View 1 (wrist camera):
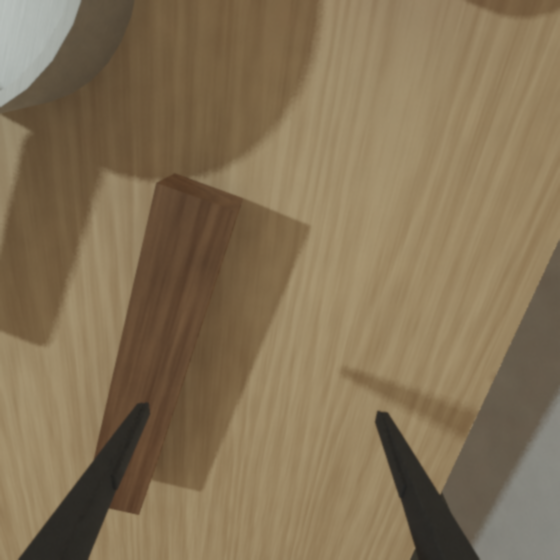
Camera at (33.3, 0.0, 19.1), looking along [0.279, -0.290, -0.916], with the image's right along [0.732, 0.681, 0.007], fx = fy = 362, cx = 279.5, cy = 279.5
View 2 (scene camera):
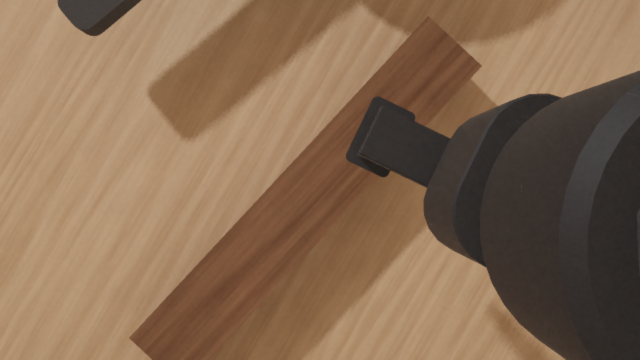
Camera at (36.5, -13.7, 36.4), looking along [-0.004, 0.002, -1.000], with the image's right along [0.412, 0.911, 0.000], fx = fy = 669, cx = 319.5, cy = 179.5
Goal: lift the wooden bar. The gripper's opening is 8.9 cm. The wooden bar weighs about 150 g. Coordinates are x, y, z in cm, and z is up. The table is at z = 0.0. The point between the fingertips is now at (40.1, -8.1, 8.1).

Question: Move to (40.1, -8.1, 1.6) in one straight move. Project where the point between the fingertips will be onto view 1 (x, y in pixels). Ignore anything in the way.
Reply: (267, 325)

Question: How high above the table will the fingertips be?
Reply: 1.6 cm

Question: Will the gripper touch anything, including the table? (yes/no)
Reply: yes

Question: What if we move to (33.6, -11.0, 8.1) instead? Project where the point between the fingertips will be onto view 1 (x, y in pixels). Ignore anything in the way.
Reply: (79, 365)

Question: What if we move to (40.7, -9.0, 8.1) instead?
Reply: (258, 433)

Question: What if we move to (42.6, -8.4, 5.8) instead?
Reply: (299, 406)
